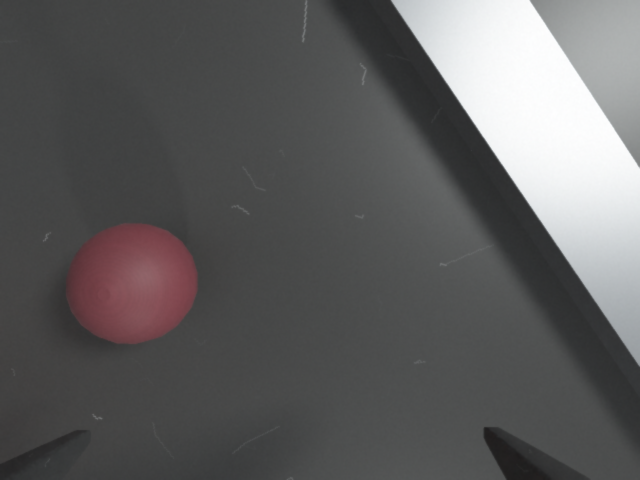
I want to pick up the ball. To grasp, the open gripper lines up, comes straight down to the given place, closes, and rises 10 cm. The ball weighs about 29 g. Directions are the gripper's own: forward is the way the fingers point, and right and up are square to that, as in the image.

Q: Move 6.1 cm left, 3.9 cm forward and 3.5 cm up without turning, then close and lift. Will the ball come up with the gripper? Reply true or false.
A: true

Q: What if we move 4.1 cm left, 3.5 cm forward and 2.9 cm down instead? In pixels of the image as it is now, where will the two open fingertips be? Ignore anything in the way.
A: [37, 460] and [333, 458]

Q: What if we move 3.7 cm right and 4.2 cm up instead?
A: [218, 287] and [622, 284]

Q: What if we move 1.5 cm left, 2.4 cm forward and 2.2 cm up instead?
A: [84, 332] and [412, 330]

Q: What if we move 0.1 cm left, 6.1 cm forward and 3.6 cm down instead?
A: [171, 439] and [424, 437]
